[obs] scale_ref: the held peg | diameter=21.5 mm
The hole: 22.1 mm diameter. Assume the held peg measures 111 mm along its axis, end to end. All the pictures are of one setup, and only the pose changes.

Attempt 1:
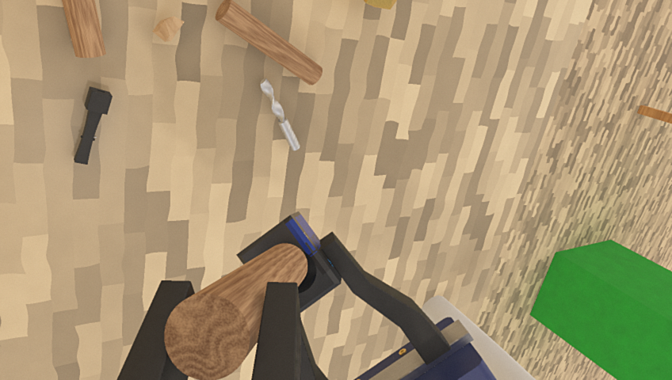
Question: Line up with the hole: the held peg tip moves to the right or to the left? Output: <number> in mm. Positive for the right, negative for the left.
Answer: 3

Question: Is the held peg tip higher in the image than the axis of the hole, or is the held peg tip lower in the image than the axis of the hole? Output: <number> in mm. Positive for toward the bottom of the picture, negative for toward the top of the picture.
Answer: -4

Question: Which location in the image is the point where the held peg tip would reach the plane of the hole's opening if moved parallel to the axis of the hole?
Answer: [287, 263]

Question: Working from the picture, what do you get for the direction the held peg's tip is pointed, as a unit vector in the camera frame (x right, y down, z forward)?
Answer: [0.06, 0.00, 1.00]

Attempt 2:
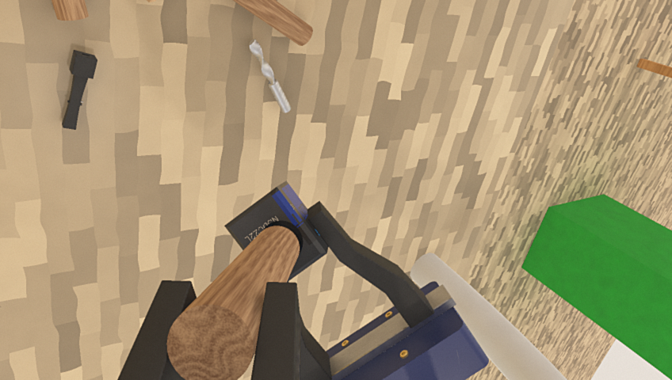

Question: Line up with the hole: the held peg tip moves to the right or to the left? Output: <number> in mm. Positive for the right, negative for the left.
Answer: 0

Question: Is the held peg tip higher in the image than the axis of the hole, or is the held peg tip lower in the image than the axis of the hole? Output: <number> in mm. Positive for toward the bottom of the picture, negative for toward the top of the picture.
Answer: 0

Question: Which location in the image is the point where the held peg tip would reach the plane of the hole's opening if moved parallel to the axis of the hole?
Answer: [281, 242]

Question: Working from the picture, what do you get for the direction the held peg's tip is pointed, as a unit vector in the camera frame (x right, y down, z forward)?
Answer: [0.02, -0.10, 0.99]

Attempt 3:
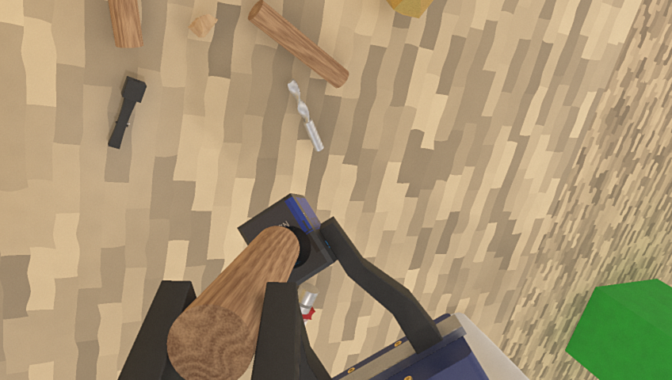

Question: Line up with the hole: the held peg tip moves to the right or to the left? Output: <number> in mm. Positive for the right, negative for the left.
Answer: 2

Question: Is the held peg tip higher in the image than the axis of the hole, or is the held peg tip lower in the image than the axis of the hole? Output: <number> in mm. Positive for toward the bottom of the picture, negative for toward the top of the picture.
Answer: -1

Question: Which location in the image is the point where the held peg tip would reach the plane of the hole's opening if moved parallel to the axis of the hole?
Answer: [285, 245]

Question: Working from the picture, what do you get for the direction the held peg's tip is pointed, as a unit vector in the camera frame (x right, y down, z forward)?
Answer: [0.02, -0.10, 0.99]

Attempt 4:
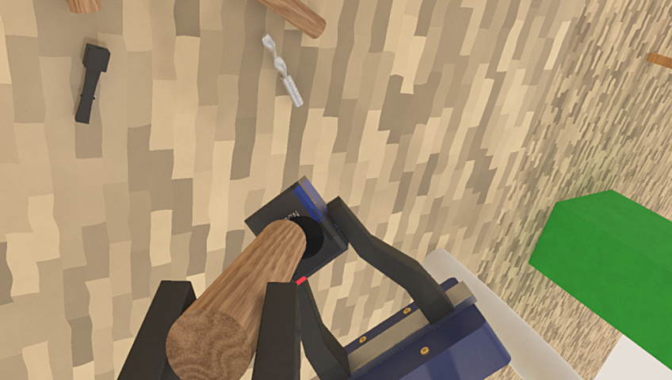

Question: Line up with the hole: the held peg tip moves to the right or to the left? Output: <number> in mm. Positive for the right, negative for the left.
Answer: 7

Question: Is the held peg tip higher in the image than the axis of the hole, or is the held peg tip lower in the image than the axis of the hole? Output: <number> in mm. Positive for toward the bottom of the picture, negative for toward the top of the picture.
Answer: 0

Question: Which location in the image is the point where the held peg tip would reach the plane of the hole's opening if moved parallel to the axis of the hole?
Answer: [286, 237]

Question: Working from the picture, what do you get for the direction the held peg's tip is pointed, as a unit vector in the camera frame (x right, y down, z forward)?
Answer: [0.06, -0.14, 0.99]

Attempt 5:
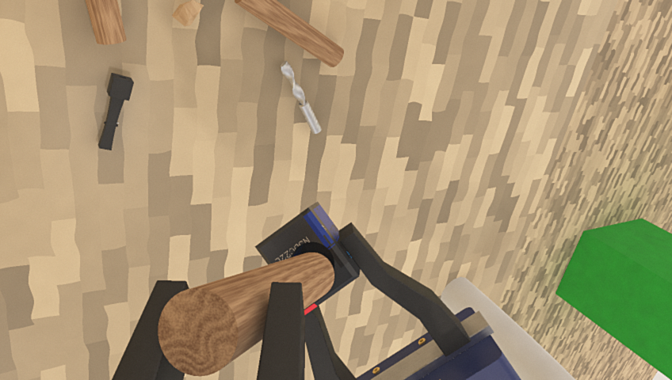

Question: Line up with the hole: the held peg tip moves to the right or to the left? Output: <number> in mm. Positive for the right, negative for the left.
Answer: -1

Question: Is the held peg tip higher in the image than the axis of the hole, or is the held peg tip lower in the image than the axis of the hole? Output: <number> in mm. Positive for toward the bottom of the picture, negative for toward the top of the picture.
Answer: 3

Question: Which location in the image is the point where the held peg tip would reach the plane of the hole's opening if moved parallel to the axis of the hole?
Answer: [314, 270]

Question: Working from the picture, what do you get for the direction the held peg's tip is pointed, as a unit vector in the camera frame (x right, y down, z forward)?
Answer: [0.20, 0.04, 0.98]

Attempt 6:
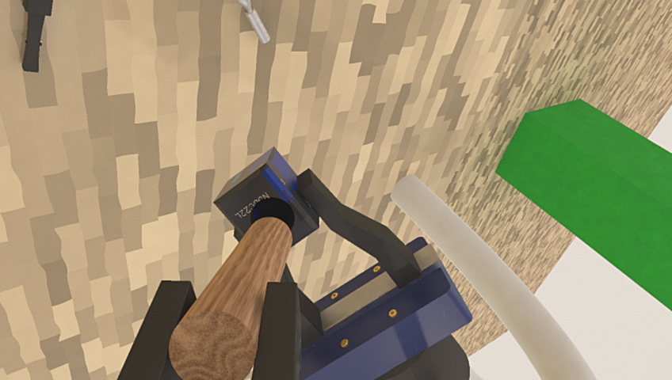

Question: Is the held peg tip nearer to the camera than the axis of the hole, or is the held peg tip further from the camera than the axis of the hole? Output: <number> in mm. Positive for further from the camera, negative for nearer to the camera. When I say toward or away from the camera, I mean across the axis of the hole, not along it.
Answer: 5

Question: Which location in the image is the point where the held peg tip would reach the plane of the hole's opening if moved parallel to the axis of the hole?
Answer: [272, 228]

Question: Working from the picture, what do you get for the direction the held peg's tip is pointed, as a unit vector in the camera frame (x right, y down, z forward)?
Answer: [-0.01, -0.15, 0.99]

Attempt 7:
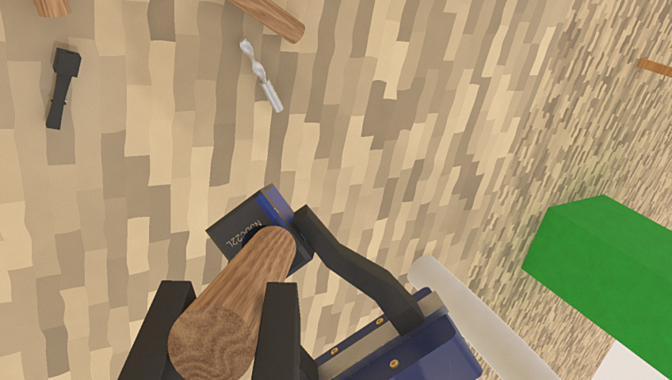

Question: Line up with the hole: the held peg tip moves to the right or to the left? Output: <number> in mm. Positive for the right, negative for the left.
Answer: -5

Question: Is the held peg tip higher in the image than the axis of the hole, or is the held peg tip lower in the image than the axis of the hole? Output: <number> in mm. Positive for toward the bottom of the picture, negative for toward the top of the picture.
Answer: 0

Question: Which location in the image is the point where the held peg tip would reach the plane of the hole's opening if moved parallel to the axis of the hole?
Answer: [274, 246]

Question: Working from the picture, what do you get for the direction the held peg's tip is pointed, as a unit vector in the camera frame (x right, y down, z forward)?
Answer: [0.01, -0.10, 0.99]

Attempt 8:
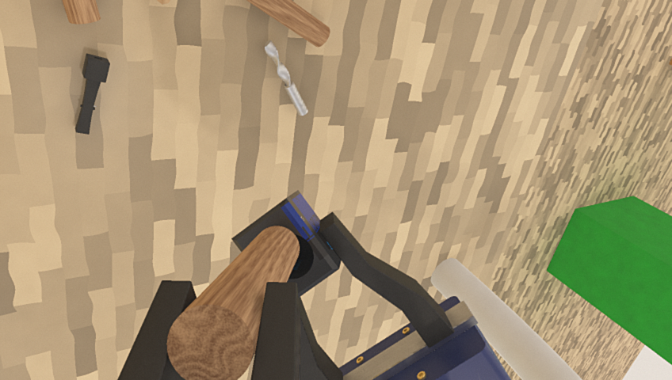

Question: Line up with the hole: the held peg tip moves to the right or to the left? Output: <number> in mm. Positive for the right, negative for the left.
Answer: 6

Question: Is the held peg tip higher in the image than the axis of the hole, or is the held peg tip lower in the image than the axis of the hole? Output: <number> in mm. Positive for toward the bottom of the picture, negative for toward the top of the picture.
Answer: -4

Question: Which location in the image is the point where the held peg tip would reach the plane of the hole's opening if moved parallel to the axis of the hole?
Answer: [277, 247]

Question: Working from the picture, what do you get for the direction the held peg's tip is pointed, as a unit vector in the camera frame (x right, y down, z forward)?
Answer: [0.02, -0.10, 0.99]
